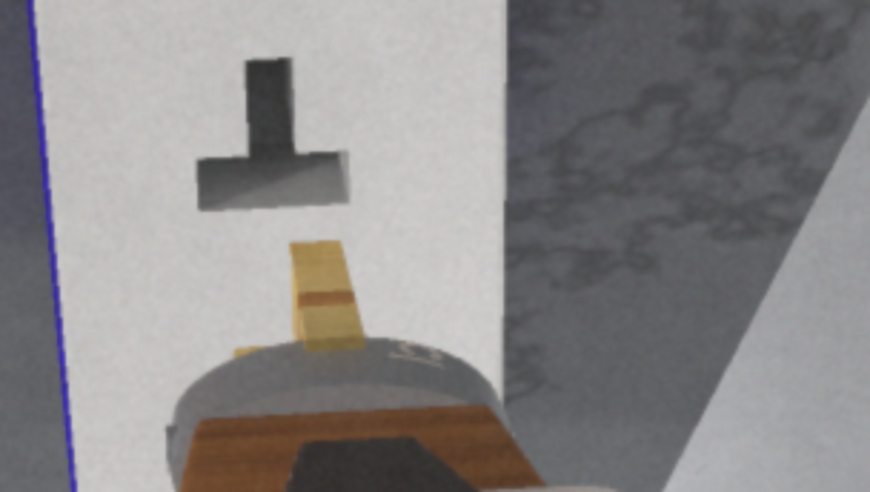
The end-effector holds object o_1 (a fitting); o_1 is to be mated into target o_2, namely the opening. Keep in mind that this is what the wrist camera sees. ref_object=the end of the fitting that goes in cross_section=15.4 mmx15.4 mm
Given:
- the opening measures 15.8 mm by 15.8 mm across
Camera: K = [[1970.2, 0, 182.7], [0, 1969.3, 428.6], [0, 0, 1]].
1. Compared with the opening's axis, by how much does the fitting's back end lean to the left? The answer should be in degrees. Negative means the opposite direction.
-0.4
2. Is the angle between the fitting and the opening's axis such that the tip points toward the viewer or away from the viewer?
Away
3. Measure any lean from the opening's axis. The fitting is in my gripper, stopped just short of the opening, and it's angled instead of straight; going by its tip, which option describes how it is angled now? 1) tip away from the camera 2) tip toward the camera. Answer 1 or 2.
1
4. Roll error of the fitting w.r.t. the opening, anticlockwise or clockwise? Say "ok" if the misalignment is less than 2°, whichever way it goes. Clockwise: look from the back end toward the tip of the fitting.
ok
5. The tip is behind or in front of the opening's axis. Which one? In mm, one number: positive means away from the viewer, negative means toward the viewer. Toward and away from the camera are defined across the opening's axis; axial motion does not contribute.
8.9
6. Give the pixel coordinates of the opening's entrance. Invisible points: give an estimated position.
(271, 134)
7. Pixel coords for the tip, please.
(317, 320)
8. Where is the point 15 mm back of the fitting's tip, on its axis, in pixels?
(328, 380)
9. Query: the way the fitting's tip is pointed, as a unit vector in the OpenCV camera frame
[0.00, -0.38, 0.92]
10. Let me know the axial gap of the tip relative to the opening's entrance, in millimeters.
29.8
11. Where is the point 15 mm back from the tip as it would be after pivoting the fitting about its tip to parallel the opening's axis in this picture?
(328, 387)
